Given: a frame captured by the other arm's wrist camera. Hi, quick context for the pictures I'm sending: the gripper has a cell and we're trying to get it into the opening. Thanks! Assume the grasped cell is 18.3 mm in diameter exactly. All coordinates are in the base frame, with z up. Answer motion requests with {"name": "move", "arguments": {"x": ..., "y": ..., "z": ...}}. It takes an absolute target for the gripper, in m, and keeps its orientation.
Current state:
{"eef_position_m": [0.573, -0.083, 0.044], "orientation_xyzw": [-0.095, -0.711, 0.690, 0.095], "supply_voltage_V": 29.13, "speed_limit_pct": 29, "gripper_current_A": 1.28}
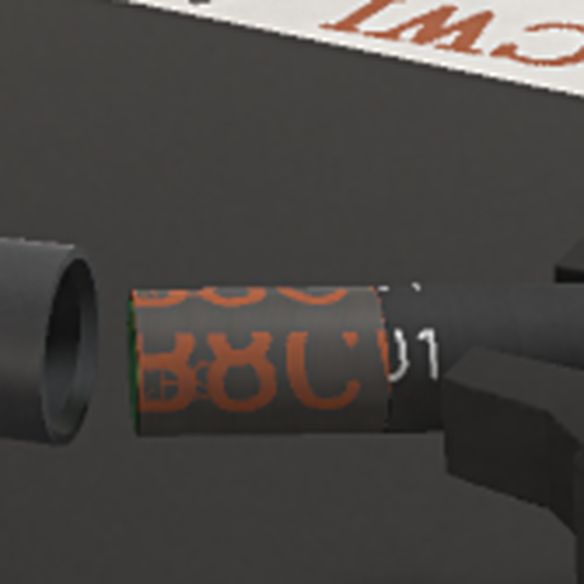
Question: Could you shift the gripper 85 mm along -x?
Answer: {"name": "move", "arguments": {"x": 0.488, "y": -0.083, "z": 0.044}}
